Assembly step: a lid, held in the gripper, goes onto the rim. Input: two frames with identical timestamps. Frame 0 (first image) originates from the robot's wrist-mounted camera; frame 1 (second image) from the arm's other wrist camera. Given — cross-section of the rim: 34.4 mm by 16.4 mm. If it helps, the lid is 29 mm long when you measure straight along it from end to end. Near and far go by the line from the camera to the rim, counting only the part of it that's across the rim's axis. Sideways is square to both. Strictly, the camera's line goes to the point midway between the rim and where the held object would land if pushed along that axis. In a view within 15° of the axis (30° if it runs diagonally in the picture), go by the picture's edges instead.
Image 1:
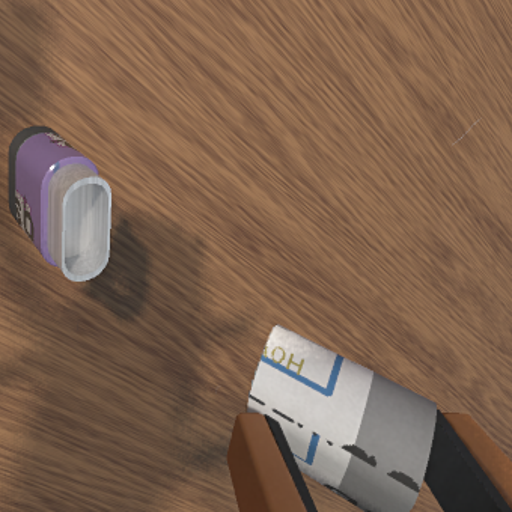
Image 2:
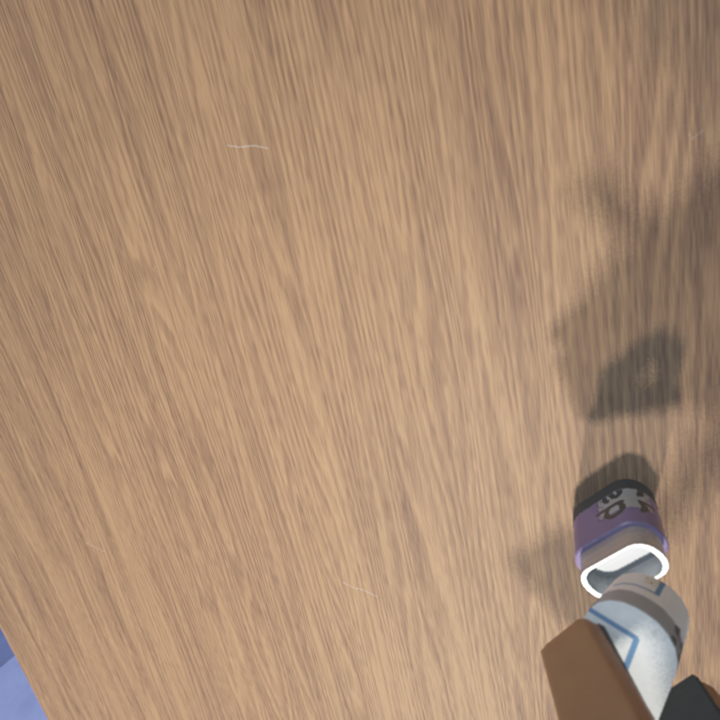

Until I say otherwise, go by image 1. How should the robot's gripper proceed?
Tilt the lid's rear end 18 deg to the left and 25 deg toward the viewer, pivoting on its leading end. Roll it 30 deg clockwise, as seen from its rear end. Move the lid 4.9 mm to the left and 22.9 mm toward the viewer. Then slide it straight on.

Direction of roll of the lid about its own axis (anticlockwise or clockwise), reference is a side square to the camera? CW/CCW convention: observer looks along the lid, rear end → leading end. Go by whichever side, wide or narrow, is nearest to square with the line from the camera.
Clockwise

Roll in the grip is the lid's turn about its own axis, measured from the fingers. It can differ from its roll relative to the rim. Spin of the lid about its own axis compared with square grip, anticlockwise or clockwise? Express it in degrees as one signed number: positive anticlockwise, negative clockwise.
25
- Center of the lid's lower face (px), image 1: (261, 381)
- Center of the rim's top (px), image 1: (86, 230)
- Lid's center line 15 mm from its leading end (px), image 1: (334, 423)
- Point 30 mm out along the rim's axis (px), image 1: (141, 288)
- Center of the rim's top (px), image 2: (622, 572)
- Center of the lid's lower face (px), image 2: (635, 639)
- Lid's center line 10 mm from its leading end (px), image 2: (628, 652)
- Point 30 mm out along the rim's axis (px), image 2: (633, 637)
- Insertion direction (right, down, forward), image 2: [0.39, -0.31, 0.87]
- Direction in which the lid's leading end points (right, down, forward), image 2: [0.65, 0.13, 0.75]
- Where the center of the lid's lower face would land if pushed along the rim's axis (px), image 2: (615, 522)
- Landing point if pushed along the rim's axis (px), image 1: (137, 259)

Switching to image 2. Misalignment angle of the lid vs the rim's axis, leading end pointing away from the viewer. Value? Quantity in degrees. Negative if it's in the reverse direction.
28
